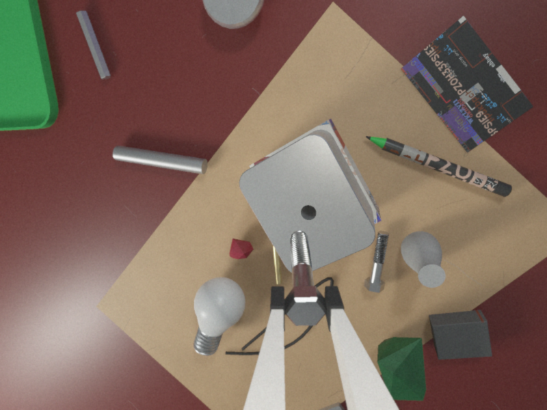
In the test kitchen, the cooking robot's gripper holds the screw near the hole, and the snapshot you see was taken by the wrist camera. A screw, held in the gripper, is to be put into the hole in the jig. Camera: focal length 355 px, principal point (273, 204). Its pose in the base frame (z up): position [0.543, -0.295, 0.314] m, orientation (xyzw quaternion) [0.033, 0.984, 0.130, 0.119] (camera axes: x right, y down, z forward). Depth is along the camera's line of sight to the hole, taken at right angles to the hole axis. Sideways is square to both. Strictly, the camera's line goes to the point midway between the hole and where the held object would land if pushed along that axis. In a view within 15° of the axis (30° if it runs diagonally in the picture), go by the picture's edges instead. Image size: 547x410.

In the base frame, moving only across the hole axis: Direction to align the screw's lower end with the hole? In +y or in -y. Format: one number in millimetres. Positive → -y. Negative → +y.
+0.2
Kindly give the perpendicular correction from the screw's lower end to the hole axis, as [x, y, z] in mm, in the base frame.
[1.2, -0.2, 0.0]
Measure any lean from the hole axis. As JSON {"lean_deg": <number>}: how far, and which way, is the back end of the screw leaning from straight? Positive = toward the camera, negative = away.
{"lean_deg": -8}
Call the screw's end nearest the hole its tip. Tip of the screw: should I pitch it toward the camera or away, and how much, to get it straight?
Away, 8°
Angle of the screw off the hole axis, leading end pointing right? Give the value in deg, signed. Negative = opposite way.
-16
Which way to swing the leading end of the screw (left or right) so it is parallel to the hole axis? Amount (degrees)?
right, 16°
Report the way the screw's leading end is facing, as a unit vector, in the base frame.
[0.18, -0.25, -0.95]
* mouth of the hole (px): (308, 212)
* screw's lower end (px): (299, 237)
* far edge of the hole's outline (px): (305, 219)
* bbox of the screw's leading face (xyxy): [290, 230, 307, 244]
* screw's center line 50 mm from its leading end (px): (305, 304)
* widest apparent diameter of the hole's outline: 16 px
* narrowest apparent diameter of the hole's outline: 15 px
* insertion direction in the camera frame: [0.23, -0.26, 0.94]
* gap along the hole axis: 47.8 mm
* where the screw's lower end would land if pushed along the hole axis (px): (310, 212)
